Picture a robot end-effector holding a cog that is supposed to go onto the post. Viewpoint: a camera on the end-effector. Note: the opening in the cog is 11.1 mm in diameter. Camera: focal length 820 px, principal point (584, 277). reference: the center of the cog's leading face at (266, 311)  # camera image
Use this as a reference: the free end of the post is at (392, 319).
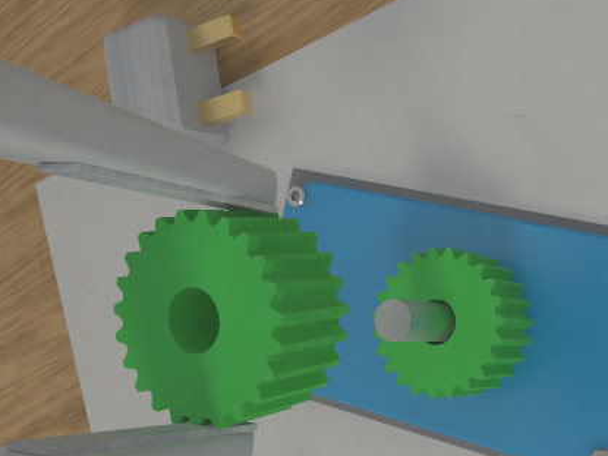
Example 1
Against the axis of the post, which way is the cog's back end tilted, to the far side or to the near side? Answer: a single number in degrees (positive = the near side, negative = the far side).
0

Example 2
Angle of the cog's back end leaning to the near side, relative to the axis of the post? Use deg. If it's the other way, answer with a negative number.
0

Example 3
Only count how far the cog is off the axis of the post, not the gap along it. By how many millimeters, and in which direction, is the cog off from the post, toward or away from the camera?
3 mm away from the camera

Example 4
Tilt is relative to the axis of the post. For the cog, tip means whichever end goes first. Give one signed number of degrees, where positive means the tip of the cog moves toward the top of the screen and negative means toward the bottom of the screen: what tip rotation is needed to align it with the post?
-8
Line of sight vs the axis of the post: 34°
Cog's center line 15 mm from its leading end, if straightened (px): (201, 307)
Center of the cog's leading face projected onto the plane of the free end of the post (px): (380, 317)
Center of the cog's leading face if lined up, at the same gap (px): (279, 314)
